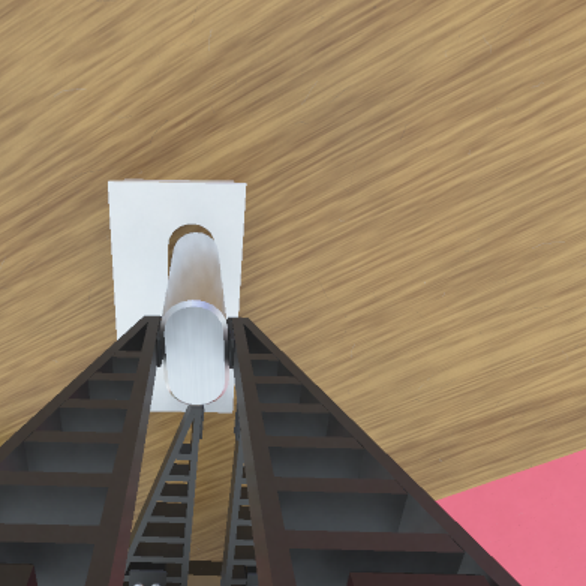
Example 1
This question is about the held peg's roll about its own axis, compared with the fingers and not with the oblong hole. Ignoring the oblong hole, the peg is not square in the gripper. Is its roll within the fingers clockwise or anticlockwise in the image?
Anticlockwise

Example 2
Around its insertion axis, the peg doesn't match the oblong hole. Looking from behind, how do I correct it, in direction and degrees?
Clockwise by 4.1°

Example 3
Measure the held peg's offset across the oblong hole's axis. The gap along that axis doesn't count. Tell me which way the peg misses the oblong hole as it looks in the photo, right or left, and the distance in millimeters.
Right, 2 millimeters

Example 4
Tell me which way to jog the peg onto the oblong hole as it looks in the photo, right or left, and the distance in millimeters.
Left, 2 millimeters

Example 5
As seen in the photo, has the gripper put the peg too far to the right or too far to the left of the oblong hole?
It has put it too far to the right.
